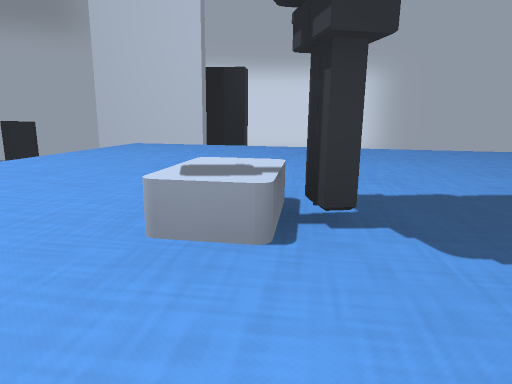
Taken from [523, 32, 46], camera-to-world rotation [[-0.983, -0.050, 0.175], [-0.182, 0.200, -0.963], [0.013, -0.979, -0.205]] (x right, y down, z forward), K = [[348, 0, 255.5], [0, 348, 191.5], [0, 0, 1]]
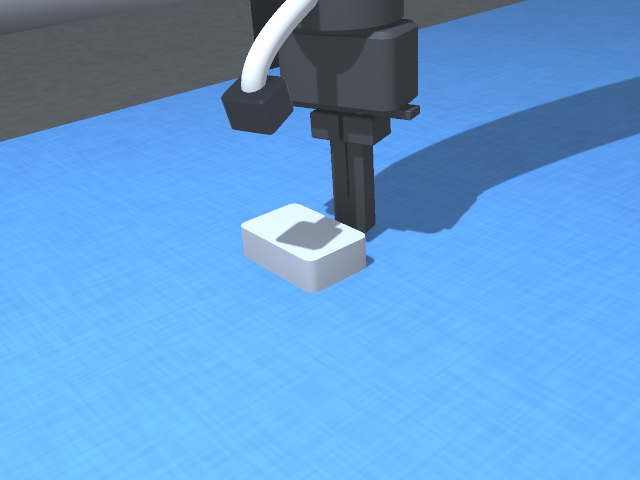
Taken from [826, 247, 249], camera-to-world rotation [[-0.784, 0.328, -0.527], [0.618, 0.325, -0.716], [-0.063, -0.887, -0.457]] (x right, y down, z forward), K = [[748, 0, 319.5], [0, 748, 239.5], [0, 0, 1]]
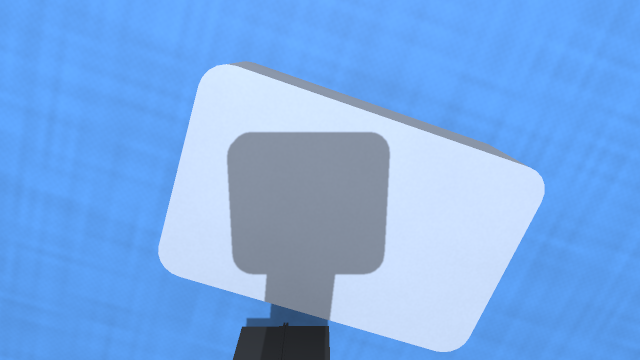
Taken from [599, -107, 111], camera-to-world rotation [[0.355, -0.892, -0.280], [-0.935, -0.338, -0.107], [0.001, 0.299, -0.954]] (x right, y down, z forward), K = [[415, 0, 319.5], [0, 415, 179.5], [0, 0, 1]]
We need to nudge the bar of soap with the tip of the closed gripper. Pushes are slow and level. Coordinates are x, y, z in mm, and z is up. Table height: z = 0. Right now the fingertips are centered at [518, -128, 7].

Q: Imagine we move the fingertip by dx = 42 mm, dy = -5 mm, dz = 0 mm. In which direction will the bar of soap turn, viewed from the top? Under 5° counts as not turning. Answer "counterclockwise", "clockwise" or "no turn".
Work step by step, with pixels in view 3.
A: The push goes from [286, 343] to [355, 227].
In view 3, it goes mostly up.
The center of mass is at [344, 205]. Projected to the push's height, it's at [343, 200].
The push's line passes right of the center of mass.
Pushing up, right of the center of mass, turns it counterclockwise.
Answer: counterclockwise
